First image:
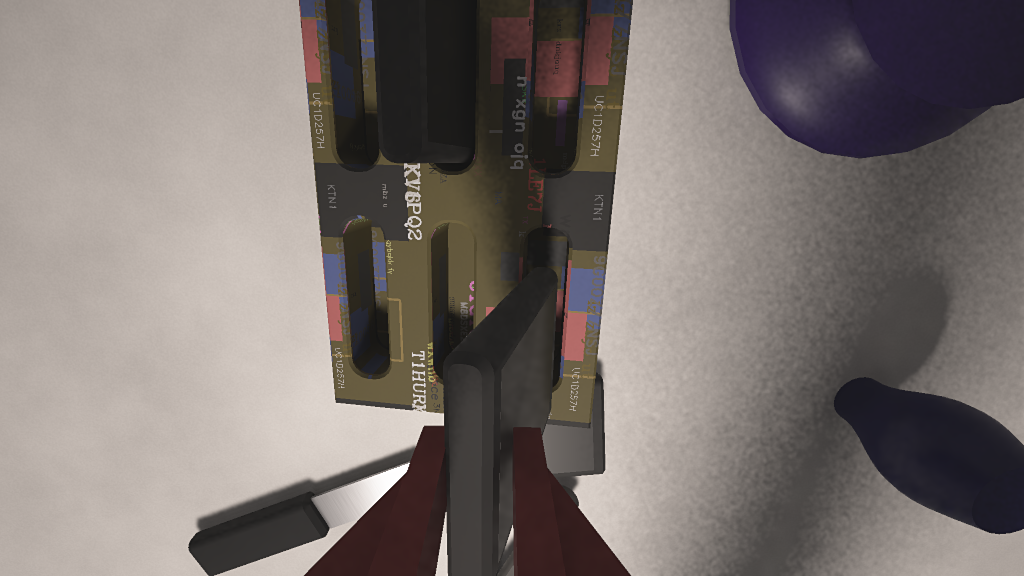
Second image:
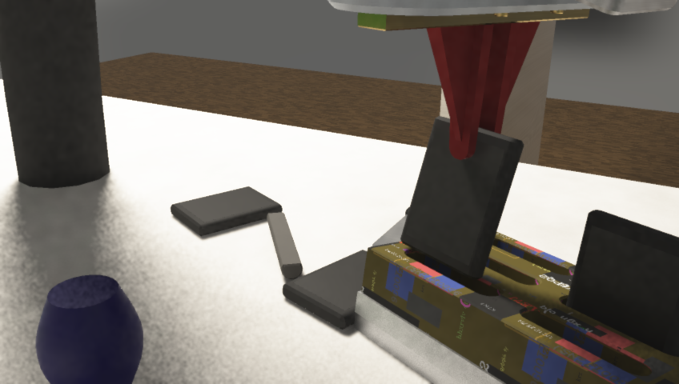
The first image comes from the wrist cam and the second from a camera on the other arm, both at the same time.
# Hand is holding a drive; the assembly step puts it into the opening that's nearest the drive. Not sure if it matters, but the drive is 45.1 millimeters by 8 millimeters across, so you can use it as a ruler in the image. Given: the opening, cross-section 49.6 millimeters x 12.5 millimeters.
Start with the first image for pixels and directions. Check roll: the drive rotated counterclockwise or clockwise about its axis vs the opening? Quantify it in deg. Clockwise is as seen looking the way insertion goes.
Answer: counterclockwise, 1 degree

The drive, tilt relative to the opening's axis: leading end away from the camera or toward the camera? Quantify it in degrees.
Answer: 0 degrees

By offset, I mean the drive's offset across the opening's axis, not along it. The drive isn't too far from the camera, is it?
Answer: Yes, it is.

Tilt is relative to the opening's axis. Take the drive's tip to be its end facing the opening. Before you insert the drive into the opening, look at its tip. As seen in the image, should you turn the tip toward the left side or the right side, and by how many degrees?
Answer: The left side, 9 degrees

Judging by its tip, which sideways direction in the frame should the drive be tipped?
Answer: Left
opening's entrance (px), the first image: [542, 314]
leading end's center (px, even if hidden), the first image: [541, 343]
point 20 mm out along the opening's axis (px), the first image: [539, 343]
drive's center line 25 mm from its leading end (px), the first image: [519, 384]
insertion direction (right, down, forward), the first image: [0.13, -0.27, 0.95]
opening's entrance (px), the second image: [451, 271]
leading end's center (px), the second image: [438, 259]
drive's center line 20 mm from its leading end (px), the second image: [451, 216]
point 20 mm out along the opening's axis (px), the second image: [459, 227]
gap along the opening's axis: 2.0 mm
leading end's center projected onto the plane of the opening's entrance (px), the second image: [437, 264]
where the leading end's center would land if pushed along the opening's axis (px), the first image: [541, 340]

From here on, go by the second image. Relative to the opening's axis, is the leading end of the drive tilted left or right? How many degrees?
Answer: left, 6 degrees

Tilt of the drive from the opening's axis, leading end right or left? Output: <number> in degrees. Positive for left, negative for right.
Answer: 6
